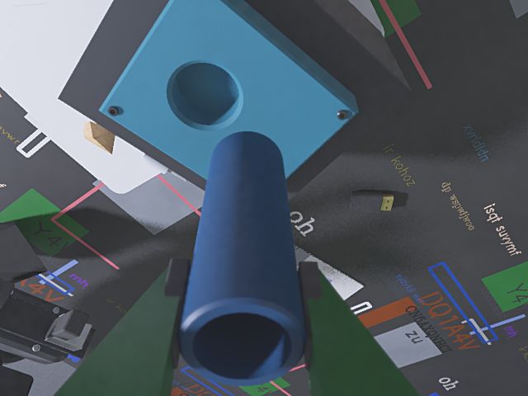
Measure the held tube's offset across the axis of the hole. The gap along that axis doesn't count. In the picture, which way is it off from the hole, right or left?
right
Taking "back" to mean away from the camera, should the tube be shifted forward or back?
forward
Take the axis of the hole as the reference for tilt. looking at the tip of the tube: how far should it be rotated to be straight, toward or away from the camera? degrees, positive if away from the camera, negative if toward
-8°
